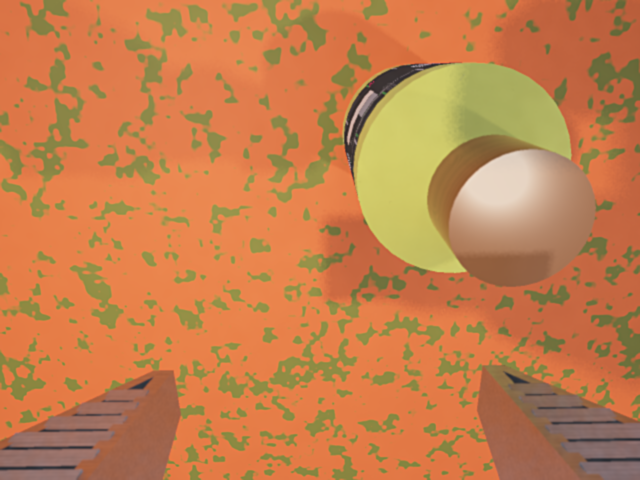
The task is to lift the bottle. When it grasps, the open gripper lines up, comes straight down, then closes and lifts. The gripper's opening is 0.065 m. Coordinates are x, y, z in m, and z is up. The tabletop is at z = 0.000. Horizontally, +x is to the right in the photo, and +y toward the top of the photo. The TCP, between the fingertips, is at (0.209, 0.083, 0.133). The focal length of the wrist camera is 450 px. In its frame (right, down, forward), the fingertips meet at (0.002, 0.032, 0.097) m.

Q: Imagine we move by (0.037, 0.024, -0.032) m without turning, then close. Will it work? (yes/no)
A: yes

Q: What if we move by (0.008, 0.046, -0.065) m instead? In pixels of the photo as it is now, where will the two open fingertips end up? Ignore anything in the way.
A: (247, 133) and (455, 129)

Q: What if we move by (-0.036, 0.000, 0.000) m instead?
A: (11, 392) and (312, 387)

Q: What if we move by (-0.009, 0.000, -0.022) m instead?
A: (166, 336) and (415, 332)

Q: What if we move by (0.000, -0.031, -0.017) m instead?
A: (208, 442) and (445, 439)
